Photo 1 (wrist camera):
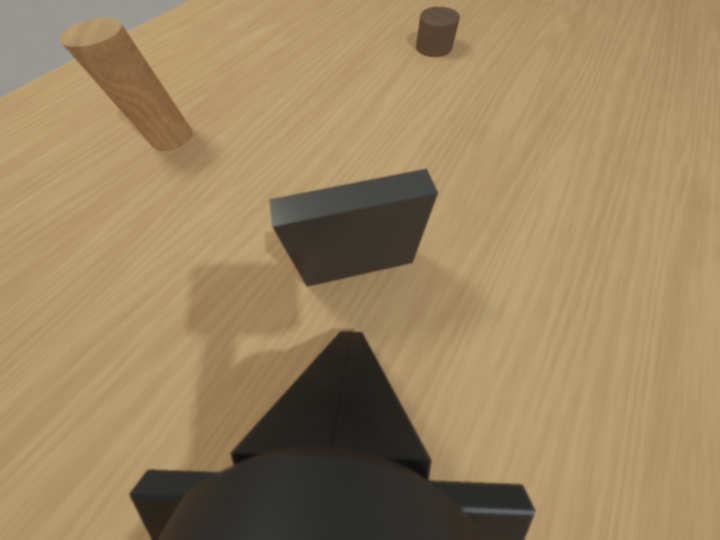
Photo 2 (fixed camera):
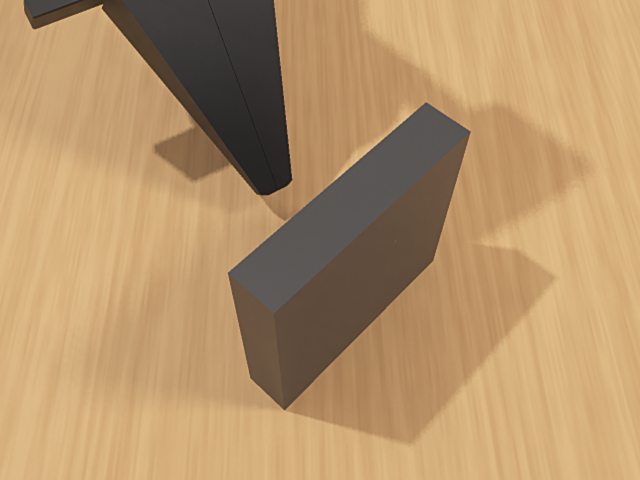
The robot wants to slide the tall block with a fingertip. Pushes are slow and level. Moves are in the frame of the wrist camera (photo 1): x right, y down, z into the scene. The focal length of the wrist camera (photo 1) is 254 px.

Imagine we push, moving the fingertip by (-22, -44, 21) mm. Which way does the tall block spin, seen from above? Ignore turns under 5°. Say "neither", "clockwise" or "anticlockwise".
clockwise

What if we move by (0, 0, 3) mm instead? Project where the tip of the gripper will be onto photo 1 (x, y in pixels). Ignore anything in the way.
(351, 333)
